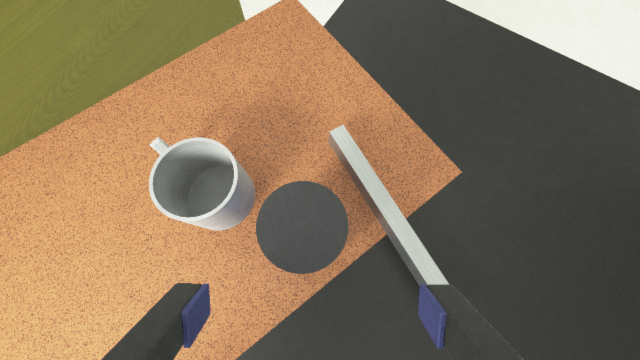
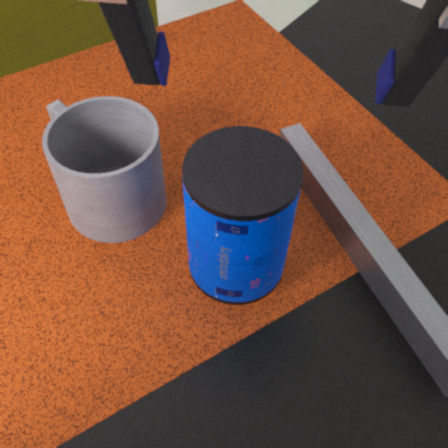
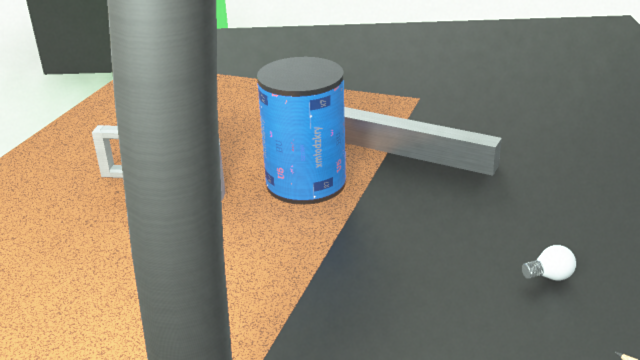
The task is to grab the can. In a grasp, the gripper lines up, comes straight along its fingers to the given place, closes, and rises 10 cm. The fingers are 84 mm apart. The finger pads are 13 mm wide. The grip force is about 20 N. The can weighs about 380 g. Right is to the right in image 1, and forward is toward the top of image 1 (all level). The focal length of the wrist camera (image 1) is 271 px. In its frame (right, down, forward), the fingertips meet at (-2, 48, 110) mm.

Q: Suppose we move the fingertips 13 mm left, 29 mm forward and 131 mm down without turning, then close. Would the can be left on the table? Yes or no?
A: No

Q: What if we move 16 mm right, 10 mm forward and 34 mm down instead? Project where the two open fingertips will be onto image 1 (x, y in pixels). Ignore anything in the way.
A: (267, 270) and (423, 271)

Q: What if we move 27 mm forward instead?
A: (217, 230) and (412, 232)

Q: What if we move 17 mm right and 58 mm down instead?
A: (274, 285) and (412, 286)

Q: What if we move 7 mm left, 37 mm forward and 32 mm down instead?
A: (227, 218) and (378, 219)

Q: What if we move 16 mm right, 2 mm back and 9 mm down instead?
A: (254, 300) and (446, 301)

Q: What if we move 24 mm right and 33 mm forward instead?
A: (274, 216) and (464, 217)

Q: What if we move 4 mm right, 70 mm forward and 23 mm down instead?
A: (246, 156) and (397, 158)
